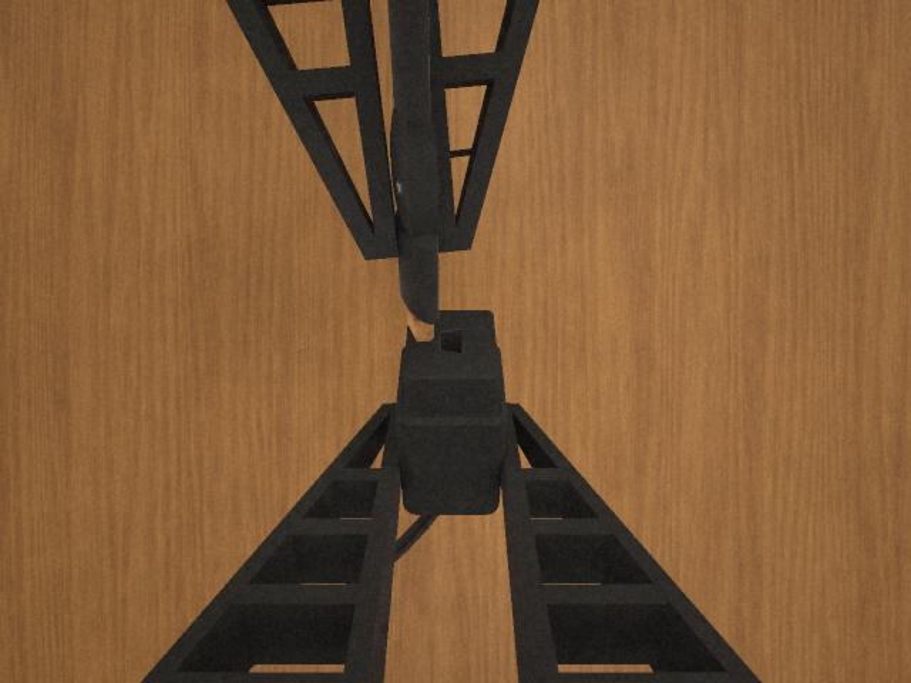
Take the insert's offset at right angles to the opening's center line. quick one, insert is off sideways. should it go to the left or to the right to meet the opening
to the right

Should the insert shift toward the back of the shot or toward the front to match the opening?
Toward the back

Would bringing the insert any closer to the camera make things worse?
Yes

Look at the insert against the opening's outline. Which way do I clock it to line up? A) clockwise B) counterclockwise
A

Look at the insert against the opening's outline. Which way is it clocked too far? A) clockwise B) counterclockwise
B
